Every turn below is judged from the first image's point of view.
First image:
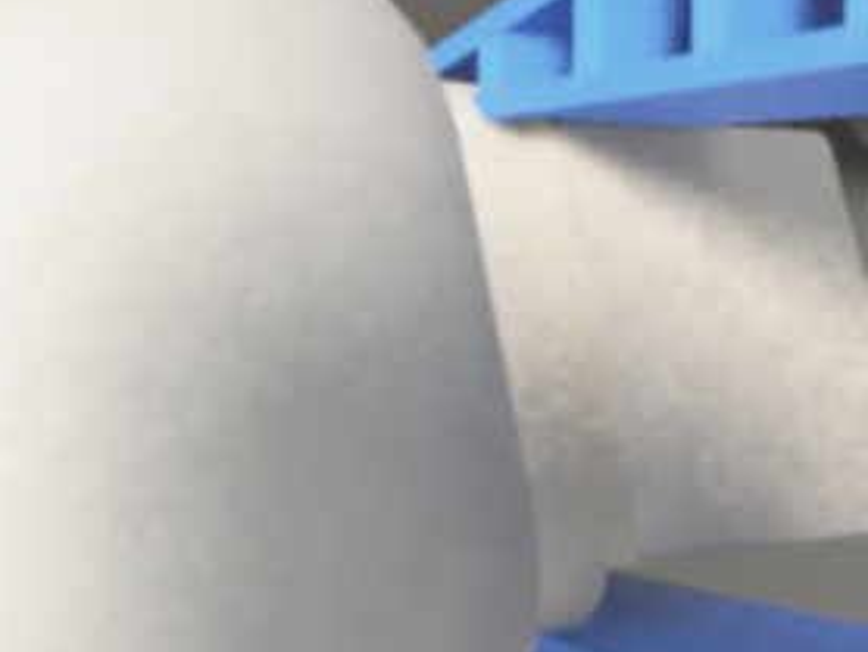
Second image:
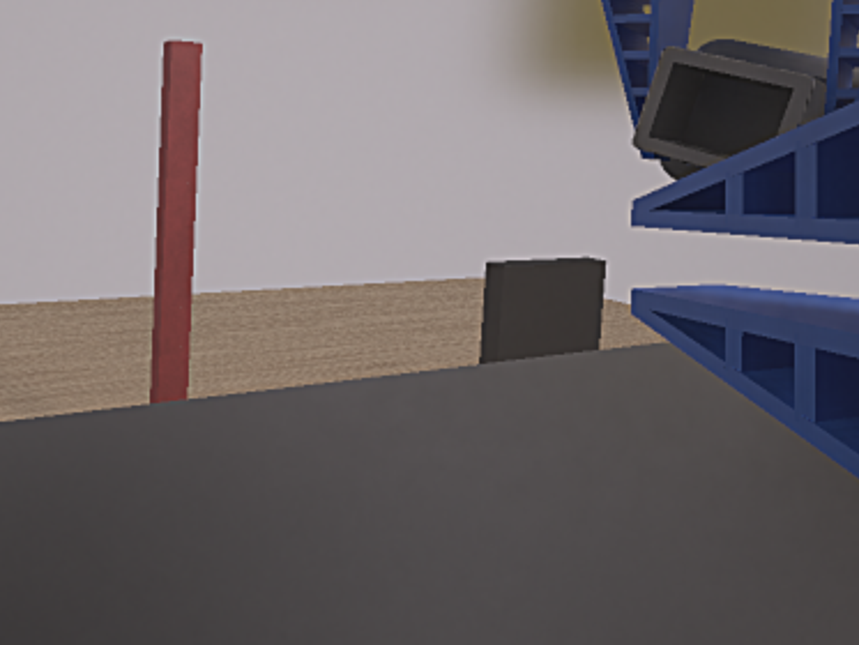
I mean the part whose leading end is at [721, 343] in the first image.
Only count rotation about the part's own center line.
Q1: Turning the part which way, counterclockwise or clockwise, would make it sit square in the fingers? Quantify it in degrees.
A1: 13° clockwise
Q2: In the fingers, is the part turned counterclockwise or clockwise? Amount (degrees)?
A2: 13° counterclockwise
